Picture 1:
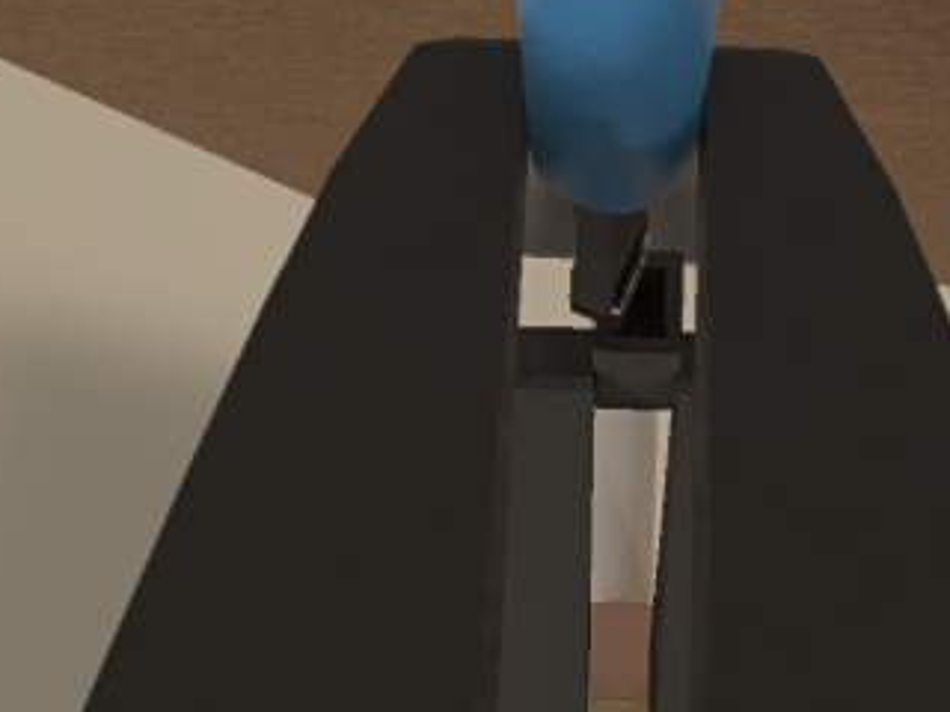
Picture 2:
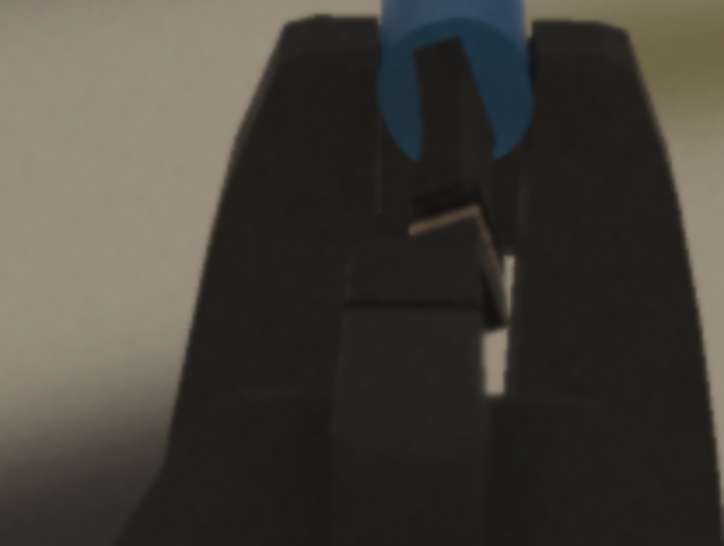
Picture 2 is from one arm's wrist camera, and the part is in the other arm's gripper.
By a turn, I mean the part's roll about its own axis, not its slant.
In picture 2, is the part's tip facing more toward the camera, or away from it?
toward
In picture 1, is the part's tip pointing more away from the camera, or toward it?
away
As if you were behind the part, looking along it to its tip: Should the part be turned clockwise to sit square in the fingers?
no
